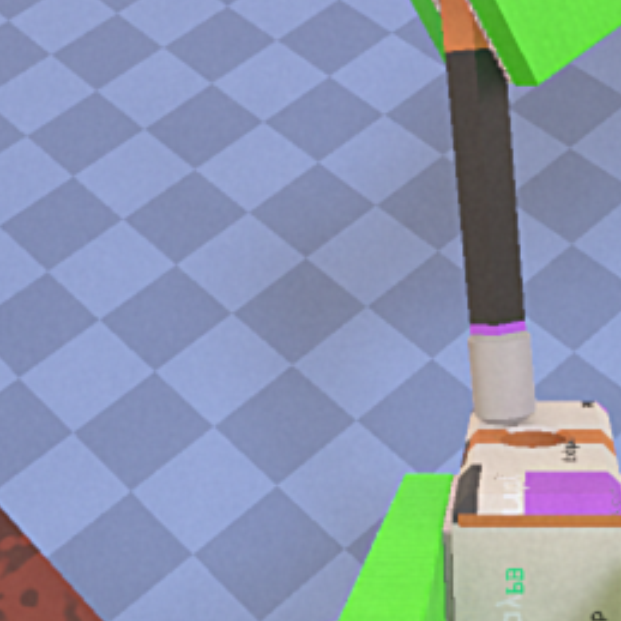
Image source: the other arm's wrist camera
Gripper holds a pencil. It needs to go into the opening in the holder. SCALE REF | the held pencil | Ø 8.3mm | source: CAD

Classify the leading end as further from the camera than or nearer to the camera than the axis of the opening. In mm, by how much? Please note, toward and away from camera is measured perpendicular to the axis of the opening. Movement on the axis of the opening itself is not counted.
Further, 6.9 mm
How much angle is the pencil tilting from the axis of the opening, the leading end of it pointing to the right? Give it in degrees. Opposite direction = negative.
+4
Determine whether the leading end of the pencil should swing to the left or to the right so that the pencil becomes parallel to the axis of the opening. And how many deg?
Left, 4 deg
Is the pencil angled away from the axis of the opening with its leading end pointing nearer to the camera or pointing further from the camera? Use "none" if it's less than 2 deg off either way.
none
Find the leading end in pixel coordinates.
(505, 418)
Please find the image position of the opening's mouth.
(532, 436)
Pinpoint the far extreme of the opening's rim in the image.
(532, 426)
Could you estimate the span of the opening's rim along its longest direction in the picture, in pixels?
68 px
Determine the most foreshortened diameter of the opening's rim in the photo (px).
20 px
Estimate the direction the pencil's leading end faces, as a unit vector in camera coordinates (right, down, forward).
[0.07, 0.94, 0.34]
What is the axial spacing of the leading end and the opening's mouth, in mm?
0.4 mm
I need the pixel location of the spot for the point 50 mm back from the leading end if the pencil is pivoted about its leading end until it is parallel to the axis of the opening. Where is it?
(501, 13)
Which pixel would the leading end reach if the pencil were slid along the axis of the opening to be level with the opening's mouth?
(505, 421)
